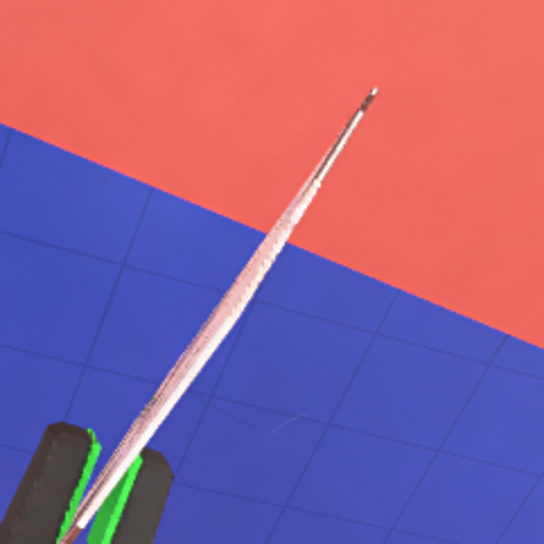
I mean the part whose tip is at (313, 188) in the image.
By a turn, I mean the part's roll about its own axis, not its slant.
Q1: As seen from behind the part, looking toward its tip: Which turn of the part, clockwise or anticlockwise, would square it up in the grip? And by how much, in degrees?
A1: 20° clockwise
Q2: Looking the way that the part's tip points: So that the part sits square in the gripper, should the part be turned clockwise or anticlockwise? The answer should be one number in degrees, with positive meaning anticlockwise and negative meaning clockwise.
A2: -20
